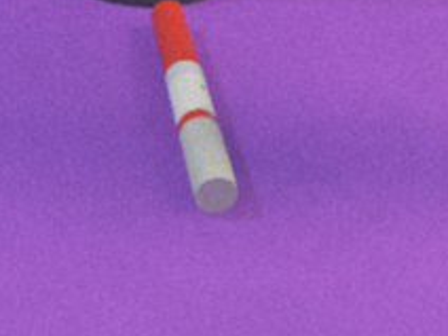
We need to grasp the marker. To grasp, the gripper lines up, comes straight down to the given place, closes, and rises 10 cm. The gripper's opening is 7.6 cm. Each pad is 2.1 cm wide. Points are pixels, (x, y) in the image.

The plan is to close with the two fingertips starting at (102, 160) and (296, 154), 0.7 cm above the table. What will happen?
It's held firmly, and lifts cleanly.
